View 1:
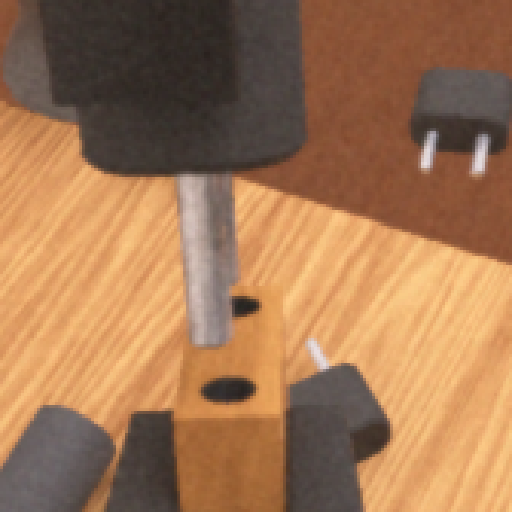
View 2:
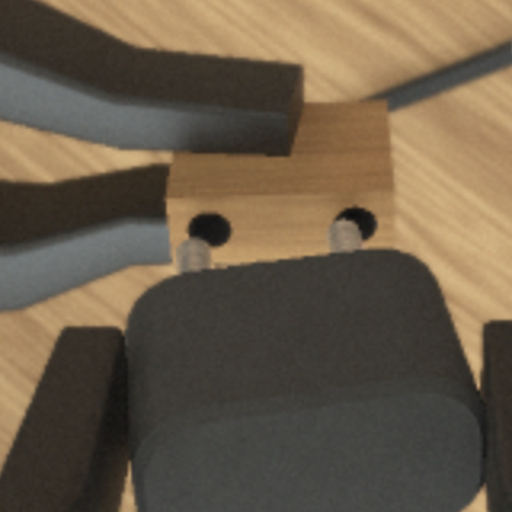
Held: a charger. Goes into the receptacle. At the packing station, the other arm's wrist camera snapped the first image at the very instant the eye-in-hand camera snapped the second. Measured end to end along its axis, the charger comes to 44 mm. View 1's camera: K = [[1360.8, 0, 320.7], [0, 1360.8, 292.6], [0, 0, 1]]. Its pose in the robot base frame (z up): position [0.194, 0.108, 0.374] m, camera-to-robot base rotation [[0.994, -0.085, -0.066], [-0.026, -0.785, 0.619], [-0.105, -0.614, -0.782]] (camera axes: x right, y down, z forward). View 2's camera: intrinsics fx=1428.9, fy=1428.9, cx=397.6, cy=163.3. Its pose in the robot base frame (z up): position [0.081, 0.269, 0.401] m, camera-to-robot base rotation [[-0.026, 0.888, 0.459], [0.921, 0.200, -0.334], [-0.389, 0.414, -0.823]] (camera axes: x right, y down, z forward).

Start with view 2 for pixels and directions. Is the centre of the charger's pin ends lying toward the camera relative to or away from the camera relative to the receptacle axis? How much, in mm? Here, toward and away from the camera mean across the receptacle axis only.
toward, 1 mm
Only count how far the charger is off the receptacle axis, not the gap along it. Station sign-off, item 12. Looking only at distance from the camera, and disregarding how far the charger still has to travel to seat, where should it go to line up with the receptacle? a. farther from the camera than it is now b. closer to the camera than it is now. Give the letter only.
a
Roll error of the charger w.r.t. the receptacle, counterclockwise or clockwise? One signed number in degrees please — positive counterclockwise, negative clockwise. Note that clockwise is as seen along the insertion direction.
1
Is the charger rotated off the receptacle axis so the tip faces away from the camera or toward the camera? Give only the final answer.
away
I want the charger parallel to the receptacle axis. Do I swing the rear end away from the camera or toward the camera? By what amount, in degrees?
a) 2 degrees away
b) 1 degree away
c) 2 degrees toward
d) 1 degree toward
a
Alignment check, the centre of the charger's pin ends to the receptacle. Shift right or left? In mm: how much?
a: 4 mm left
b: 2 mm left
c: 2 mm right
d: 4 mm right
c
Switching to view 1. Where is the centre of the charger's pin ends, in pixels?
(216, 312)
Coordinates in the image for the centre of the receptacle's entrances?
(232, 345)
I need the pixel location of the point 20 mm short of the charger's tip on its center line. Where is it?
(201, 123)
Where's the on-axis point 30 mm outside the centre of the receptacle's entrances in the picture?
(215, 75)
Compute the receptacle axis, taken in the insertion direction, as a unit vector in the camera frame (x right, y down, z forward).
[0.03, 0.90, 0.44]
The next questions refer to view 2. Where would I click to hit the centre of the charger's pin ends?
(268, 241)
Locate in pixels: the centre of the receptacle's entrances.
(282, 227)
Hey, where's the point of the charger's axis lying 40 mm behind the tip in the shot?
(311, 452)
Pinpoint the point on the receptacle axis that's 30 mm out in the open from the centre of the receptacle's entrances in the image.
(278, 378)
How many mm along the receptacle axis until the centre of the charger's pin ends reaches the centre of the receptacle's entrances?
5 mm
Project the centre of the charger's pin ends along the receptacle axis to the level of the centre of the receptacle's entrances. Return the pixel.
(269, 219)
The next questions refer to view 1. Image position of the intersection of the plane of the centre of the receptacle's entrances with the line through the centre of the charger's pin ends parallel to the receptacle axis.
(219, 353)
